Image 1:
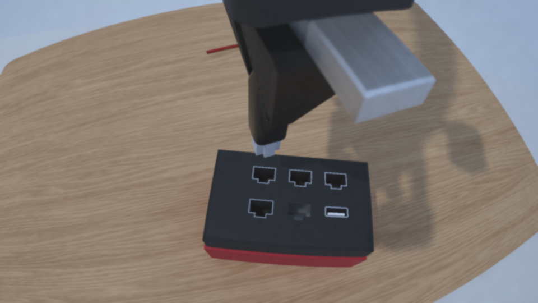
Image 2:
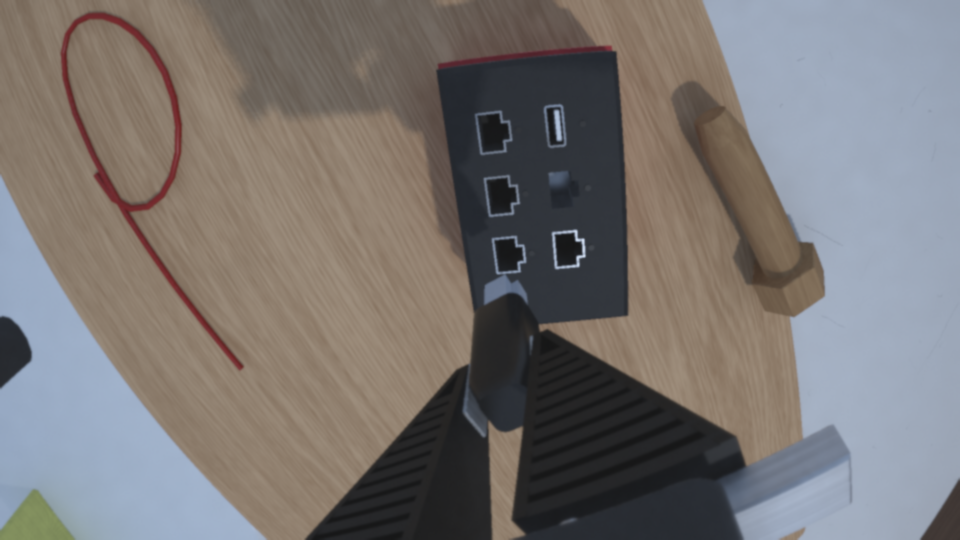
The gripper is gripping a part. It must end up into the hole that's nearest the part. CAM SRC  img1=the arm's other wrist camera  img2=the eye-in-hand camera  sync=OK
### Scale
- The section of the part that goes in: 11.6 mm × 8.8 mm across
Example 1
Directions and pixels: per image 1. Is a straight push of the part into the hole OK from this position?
Not yet. Swing the part's rear end 3 degrees away from the camera, pivoting on its tip. Roll it 23 degrees clockwise, as seen from its rear end. Then push it straight in.
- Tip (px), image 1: [265, 146]
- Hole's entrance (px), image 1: [264, 173]
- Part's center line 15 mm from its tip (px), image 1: [267, 130]
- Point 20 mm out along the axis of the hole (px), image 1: [265, 155]
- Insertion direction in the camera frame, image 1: [-0.04, 0.51, 0.86]
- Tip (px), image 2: [505, 295]
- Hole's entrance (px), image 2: [506, 255]
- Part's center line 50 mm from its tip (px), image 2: [510, 406]
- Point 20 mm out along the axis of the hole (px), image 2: [505, 281]
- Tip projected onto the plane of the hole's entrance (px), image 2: [507, 255]
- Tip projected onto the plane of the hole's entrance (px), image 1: [264, 173]
